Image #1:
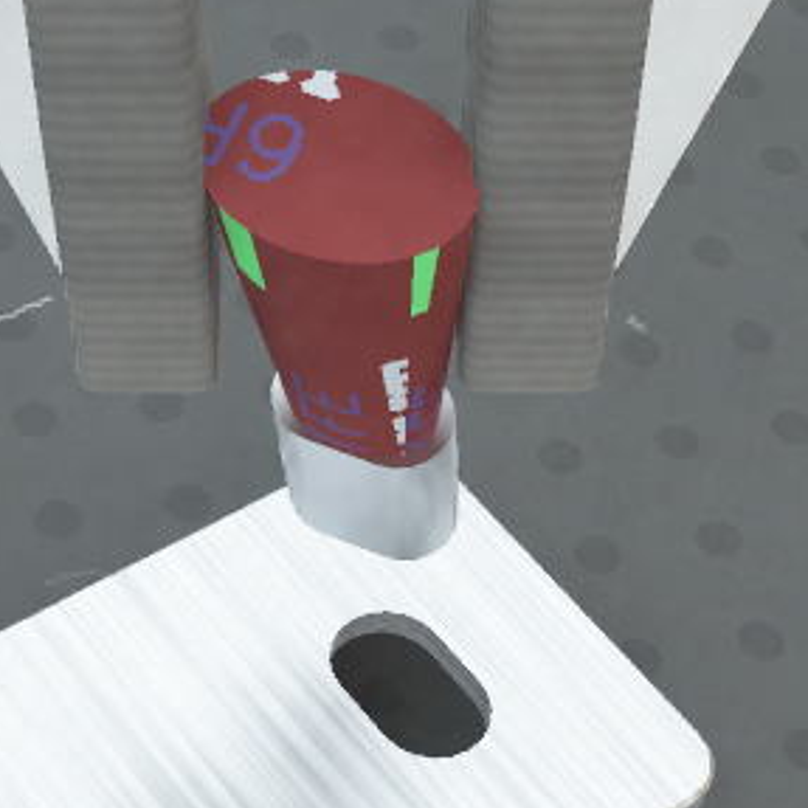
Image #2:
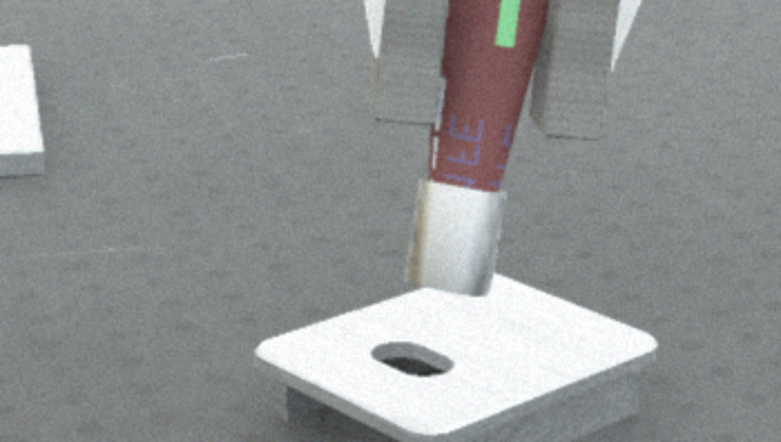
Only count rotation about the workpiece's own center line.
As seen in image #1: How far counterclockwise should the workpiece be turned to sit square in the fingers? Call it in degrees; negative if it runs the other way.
24
